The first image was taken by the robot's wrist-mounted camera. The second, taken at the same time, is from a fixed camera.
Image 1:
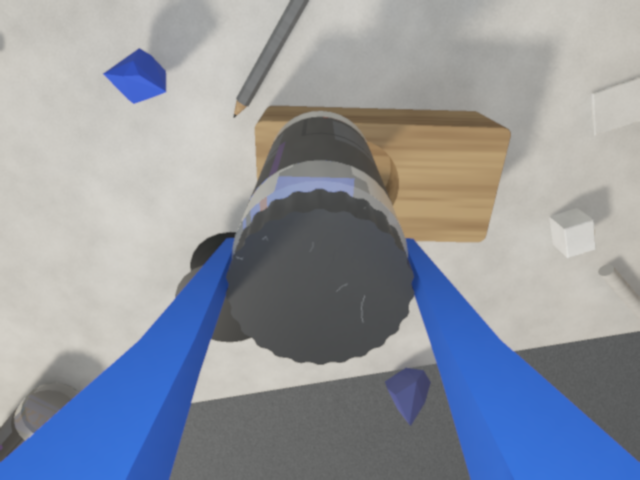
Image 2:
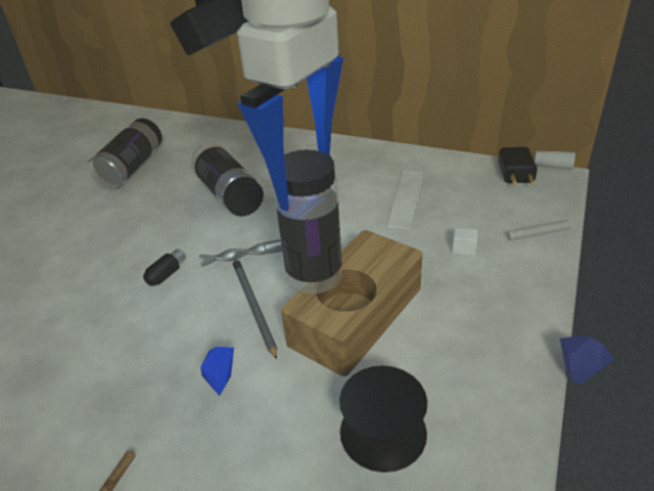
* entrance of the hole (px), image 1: (350, 187)
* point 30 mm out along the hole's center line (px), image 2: (344, 262)
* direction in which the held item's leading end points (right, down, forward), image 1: [0.00, -0.47, 0.88]
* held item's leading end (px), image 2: (314, 275)

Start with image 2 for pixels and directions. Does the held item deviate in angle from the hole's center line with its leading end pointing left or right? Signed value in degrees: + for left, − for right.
0

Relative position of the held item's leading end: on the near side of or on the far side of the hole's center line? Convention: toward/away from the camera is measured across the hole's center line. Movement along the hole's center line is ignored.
near side

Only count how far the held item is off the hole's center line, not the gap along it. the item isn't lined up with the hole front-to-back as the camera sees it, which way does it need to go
back, away from the camera
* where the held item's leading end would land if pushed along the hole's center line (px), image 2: (316, 292)
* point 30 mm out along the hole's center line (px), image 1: (354, 210)
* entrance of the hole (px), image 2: (346, 289)
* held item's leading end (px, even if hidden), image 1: (320, 161)
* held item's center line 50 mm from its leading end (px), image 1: (320, 204)
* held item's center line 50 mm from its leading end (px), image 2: (309, 227)
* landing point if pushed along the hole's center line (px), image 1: (320, 150)
